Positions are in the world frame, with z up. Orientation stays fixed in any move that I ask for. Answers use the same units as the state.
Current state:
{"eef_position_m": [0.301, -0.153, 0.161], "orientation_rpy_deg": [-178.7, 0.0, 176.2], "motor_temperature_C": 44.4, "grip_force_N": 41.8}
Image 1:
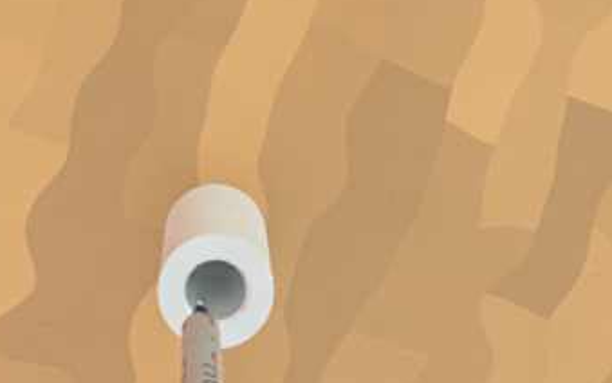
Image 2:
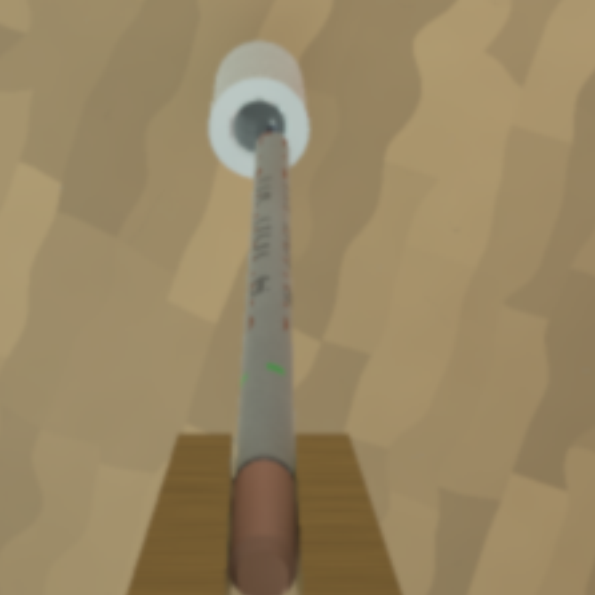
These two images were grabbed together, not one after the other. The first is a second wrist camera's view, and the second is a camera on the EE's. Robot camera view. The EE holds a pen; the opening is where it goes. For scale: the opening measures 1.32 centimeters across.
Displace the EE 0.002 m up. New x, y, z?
[0.301, -0.153, 0.163]
